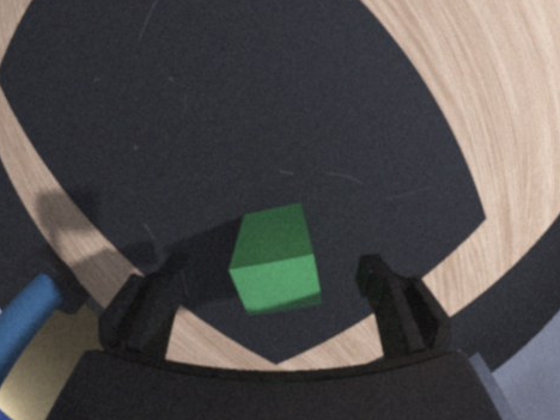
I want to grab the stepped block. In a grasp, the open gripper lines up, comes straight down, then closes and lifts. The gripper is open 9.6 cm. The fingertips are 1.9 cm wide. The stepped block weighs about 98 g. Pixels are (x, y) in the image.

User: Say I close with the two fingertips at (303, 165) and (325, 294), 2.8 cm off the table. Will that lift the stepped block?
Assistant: Yes
